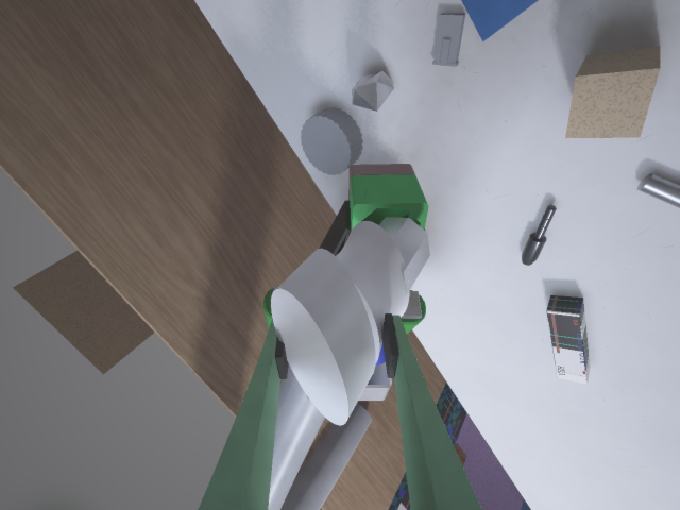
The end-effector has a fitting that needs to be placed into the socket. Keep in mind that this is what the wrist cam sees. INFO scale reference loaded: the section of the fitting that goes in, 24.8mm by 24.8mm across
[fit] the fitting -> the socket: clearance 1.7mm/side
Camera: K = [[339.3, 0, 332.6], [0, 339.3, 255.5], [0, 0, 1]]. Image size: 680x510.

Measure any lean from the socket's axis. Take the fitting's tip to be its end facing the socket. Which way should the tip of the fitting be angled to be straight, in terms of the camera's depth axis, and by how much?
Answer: Toward the camera, 11°
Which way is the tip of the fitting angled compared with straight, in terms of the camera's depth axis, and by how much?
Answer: Away from the camera, 11°
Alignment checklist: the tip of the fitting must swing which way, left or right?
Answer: left
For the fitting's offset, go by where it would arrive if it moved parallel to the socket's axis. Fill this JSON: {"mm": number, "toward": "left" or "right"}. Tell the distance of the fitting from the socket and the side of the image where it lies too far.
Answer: {"mm": 5.4, "toward": "right"}
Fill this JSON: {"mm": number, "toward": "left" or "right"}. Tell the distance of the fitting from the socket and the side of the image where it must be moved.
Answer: {"mm": 5.4, "toward": "left"}
